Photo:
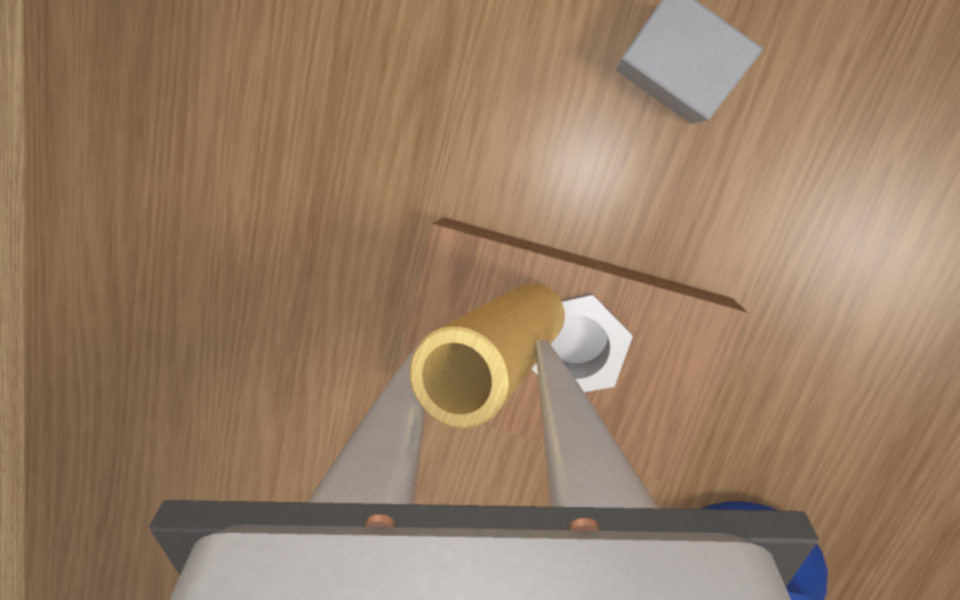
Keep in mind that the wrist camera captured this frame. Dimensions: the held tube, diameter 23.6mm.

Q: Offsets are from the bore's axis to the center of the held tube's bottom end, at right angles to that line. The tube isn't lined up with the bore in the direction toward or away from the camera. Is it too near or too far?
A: Too near

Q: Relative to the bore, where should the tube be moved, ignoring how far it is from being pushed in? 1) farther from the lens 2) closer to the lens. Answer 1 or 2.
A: 1

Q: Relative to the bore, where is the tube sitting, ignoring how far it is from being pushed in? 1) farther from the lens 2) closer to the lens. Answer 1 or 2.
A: 2

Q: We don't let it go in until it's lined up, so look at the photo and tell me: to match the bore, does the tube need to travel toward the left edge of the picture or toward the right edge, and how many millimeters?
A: Toward the right edge, 17.1 mm

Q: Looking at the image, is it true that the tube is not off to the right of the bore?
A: Yes

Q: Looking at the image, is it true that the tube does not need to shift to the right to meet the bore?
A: No

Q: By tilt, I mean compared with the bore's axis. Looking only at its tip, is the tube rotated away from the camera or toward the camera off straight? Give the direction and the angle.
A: Away from the camera, 5°

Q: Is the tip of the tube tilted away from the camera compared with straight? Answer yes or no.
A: yes

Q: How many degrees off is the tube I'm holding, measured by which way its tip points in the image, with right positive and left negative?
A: 8°

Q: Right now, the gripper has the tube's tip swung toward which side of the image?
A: Right

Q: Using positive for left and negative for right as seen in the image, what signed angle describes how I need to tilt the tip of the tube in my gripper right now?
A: 8°
